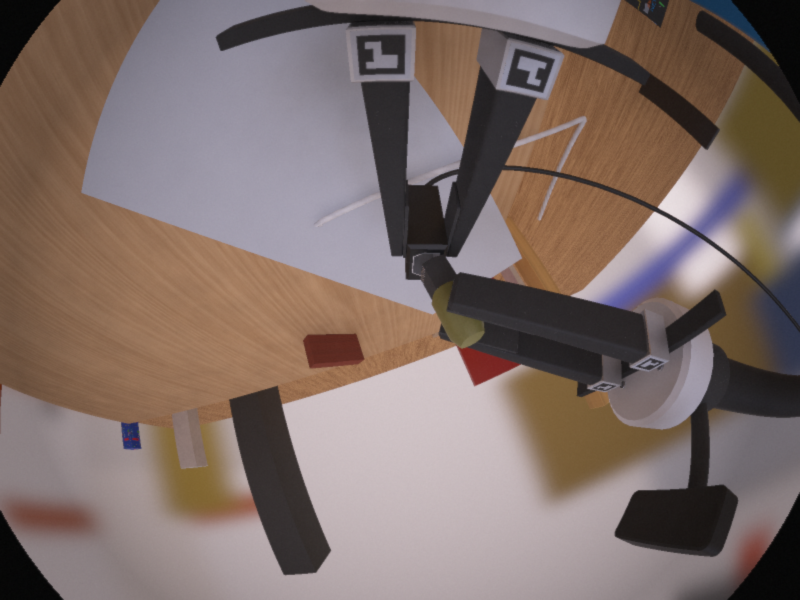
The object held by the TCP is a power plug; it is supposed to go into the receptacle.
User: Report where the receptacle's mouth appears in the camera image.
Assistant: (425, 264)

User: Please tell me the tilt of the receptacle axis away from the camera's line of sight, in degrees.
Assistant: 52.4

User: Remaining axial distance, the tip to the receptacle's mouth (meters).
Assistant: 0.0024 m

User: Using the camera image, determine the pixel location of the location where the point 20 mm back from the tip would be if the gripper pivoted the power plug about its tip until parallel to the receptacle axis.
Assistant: (434, 300)

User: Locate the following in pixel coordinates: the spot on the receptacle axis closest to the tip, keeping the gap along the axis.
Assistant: (425, 268)

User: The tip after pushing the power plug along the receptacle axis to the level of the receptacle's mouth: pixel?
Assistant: (431, 264)
